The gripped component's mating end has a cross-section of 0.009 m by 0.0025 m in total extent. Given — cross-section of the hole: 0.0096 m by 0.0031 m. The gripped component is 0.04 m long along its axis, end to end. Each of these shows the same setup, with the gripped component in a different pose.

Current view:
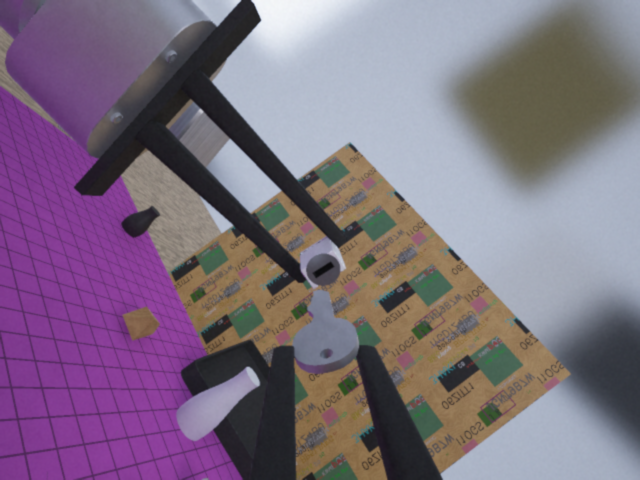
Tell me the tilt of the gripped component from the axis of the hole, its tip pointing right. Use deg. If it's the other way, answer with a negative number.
0
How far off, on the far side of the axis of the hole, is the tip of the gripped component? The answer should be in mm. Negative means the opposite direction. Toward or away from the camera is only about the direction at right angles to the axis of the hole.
1.7
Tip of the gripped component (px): (317, 293)
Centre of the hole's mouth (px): (323, 269)

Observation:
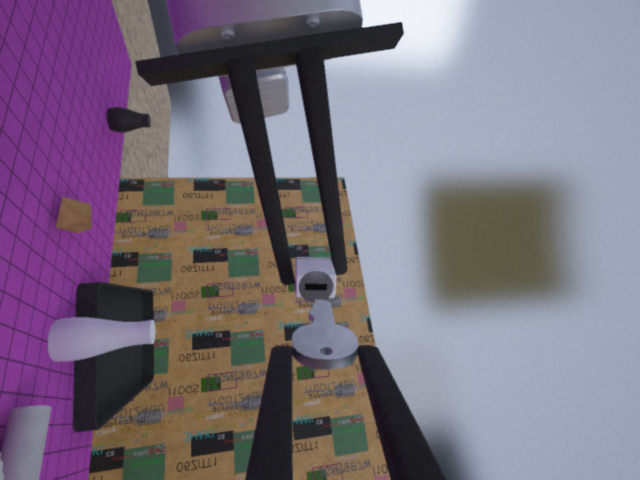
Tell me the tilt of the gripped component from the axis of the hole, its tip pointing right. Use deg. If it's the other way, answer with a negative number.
0
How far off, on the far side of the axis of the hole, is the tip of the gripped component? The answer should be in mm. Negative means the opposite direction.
0.0
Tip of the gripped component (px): (318, 302)
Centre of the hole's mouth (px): (316, 286)

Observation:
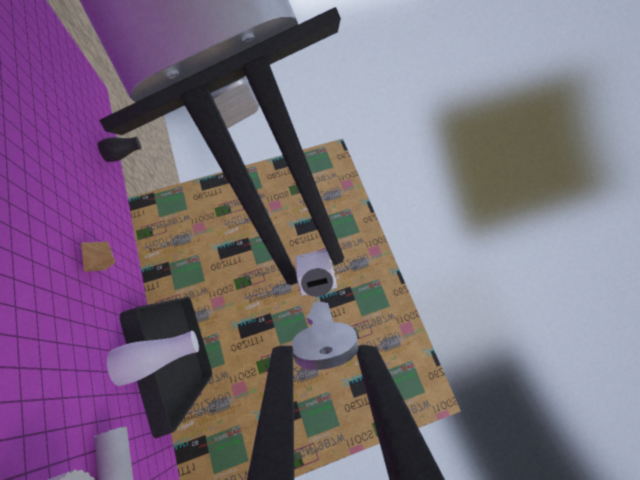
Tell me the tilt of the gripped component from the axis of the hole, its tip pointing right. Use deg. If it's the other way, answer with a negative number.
-2
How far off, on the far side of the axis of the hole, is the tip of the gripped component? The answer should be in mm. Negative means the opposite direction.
-4.6
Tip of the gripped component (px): (316, 305)
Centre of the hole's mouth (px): (317, 282)

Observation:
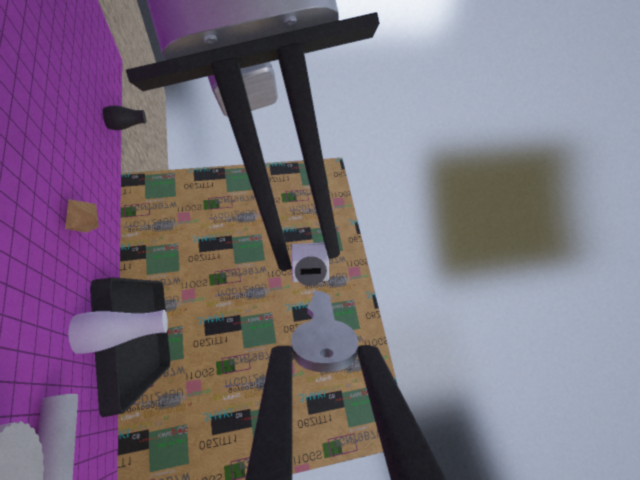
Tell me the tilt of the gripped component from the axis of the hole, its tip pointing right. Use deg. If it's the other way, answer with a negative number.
0
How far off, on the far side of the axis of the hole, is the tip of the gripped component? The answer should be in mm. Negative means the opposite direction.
-3.3
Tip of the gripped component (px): (317, 293)
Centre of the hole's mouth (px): (310, 271)

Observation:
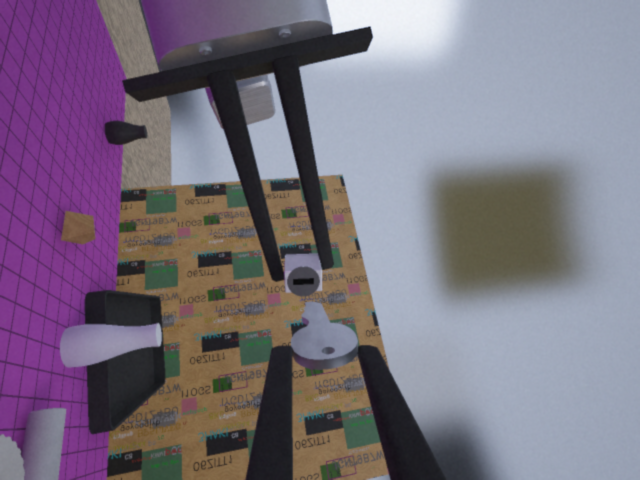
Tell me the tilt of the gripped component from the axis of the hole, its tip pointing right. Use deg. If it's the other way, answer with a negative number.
-7
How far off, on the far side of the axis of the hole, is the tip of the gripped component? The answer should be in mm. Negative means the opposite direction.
-0.9
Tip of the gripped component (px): (308, 304)
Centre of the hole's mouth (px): (303, 281)

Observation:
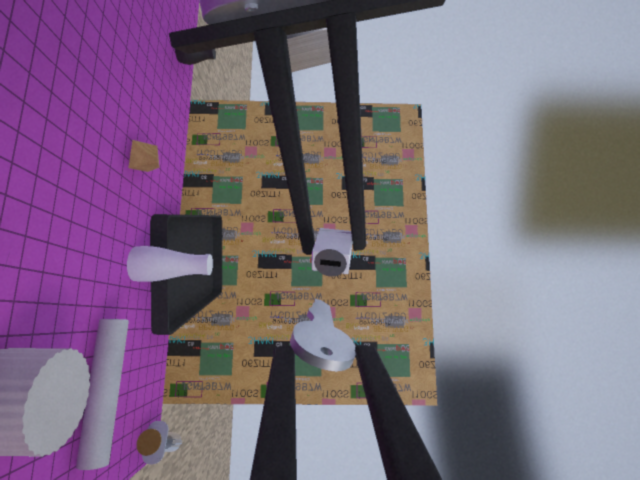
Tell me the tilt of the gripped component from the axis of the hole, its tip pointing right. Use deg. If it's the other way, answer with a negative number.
-10
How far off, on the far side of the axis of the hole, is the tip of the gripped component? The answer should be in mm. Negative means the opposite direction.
0.4
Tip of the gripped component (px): (317, 302)
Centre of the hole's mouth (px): (330, 263)

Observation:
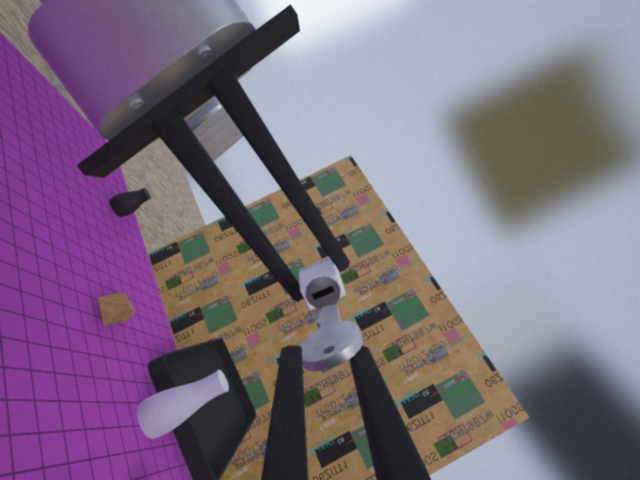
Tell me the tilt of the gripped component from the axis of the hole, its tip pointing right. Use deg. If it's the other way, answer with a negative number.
2
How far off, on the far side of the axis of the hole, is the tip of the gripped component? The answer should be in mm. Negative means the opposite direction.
1.5
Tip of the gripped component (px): (326, 308)
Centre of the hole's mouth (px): (323, 292)

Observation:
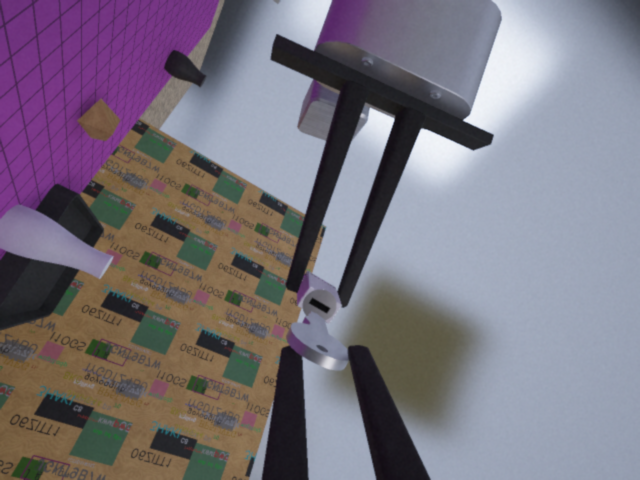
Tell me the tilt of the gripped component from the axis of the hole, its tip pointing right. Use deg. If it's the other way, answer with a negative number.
-1
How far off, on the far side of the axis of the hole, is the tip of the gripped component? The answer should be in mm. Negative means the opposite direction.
-2.9
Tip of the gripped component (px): (312, 315)
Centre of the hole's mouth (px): (319, 305)
